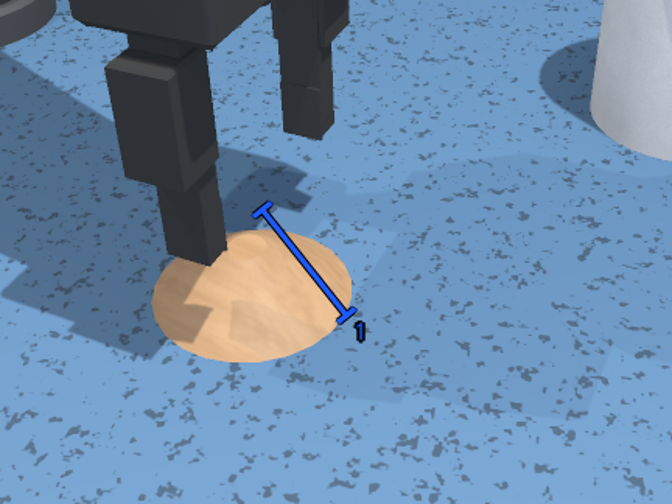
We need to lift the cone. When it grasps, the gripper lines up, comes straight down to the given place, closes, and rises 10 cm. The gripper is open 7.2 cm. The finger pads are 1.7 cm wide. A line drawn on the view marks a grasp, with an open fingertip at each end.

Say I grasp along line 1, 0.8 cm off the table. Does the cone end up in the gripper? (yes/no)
no
